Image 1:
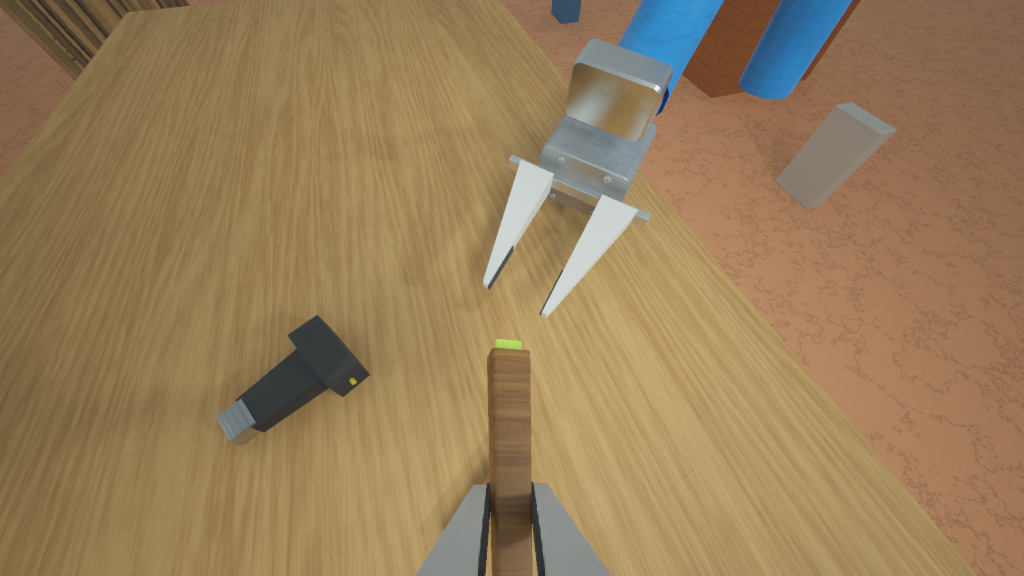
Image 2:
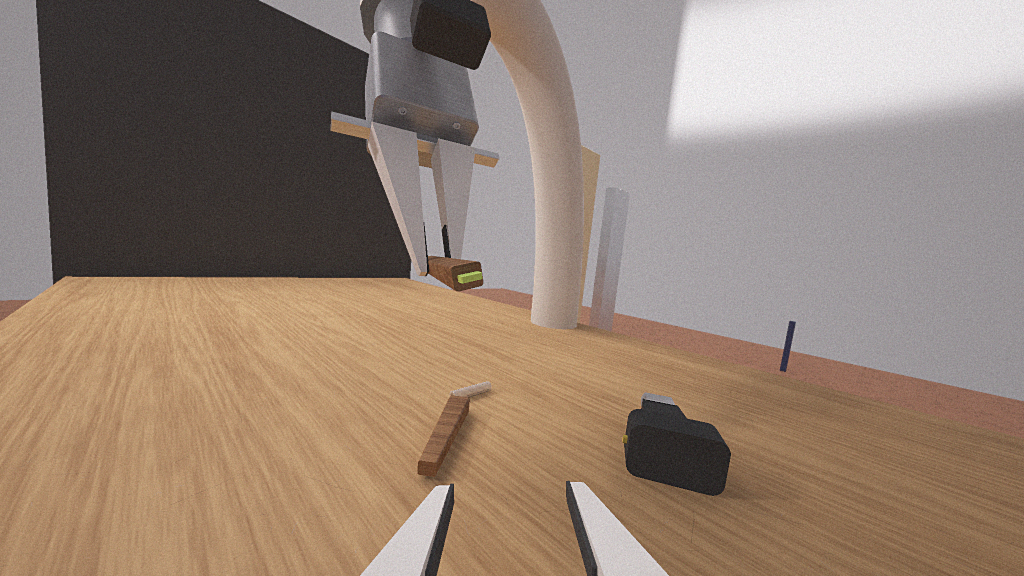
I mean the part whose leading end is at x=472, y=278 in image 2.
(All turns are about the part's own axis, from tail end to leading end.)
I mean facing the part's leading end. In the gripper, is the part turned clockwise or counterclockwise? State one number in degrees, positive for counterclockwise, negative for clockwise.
14
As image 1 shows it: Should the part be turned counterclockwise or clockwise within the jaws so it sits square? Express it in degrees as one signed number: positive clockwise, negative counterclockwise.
-14
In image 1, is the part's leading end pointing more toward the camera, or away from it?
away
